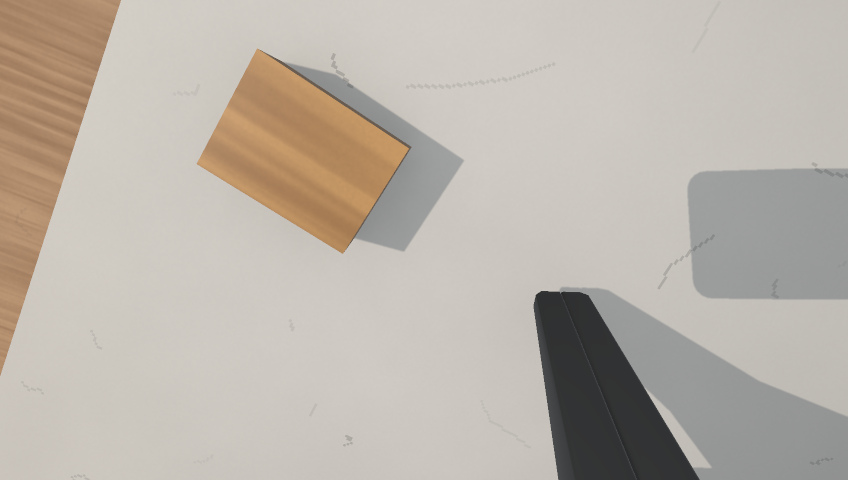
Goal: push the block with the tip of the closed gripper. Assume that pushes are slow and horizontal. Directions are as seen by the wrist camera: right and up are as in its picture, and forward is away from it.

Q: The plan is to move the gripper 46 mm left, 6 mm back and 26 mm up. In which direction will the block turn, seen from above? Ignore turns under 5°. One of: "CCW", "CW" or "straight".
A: straight

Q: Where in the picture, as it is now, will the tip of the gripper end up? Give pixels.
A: (351, 177)

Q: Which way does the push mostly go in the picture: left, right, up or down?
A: left

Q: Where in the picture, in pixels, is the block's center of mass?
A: (311, 154)

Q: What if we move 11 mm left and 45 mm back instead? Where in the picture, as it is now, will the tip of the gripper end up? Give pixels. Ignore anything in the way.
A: (579, 341)

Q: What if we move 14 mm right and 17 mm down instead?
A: (623, 374)
